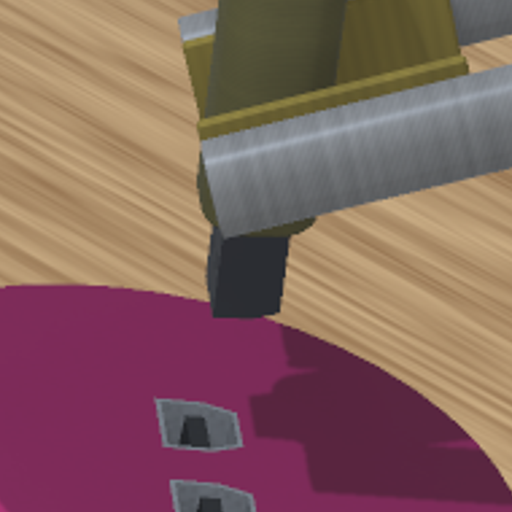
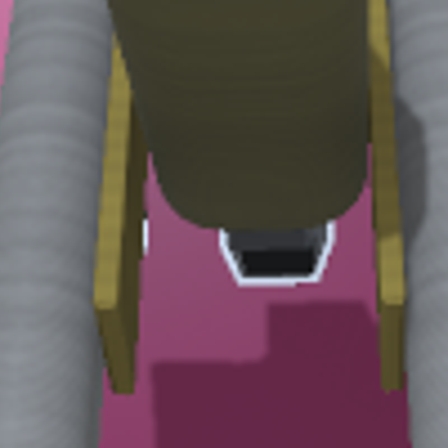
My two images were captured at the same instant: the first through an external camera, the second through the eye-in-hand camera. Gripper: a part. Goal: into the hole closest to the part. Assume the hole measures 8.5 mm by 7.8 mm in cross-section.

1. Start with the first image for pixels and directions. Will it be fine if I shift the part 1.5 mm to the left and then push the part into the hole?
Not yet. Tilt the part's top 4.7° to the right, pivoting on its tip. Then make that move, and push it straight in.
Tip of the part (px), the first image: [242, 299]
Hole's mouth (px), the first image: [199, 426]
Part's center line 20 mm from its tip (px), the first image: [264, 135]
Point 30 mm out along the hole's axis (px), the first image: [254, 187]
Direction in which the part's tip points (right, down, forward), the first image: [-0.03, 0.78, 0.62]
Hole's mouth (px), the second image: [276, 234]
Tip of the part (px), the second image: [269, 206]
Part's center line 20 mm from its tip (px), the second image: [256, 114]
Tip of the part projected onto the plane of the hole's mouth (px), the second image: [276, 251]
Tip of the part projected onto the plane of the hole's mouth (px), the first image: [213, 427]

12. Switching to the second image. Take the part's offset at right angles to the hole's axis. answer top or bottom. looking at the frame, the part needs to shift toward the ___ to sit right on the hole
top

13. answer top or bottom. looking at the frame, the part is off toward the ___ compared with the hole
bottom
